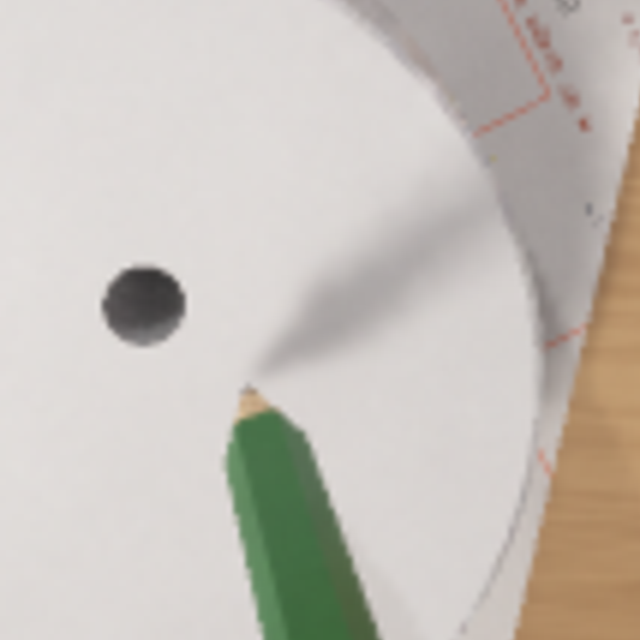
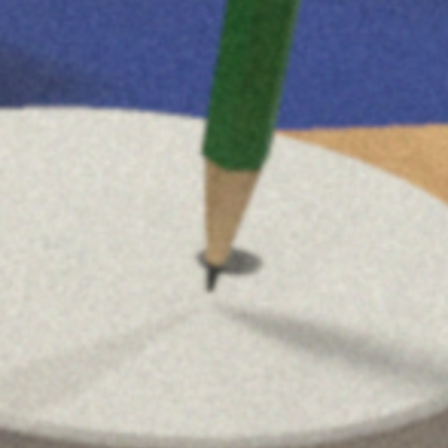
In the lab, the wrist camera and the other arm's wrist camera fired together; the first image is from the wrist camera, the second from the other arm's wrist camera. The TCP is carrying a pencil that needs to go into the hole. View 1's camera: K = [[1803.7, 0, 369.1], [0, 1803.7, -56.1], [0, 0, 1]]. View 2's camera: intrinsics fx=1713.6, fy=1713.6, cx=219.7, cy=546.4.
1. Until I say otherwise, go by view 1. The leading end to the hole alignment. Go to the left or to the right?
left
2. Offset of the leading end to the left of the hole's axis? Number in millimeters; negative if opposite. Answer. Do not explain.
-13.7
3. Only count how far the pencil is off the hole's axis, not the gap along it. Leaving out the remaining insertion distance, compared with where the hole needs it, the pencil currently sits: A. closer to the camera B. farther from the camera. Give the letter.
B
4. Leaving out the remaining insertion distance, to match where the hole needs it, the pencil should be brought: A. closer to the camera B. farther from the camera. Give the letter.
A
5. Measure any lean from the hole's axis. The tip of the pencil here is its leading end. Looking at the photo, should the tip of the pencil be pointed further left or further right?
It should be pointed further right.
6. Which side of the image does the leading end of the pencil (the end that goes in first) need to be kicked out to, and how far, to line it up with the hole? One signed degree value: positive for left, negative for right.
-7°
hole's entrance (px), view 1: (144, 306)
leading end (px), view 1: (247, 388)
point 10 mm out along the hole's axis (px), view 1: (137, 331)
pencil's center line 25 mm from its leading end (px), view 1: (270, 465)
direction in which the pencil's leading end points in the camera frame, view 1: [-0.16, -0.08, 0.98]
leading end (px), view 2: (209, 291)
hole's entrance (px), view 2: (229, 260)
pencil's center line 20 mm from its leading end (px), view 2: (234, 158)
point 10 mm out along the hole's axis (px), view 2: (237, 195)
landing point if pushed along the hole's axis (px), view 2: (208, 304)
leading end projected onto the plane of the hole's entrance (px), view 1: (248, 382)
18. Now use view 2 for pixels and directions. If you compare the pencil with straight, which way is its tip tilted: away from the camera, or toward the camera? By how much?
Away from the camera, 6 degrees
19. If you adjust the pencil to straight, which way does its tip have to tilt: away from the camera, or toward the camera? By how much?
Toward the camera, 6 degrees
